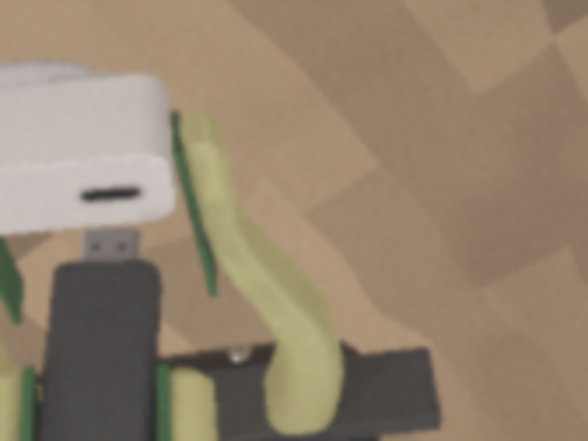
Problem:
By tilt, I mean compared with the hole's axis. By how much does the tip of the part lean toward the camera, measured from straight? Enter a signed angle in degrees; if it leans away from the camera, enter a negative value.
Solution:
3°

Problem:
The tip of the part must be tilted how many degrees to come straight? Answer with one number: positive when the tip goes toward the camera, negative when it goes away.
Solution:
-3°

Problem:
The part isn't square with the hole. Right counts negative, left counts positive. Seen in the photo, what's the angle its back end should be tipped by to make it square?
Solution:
-4°
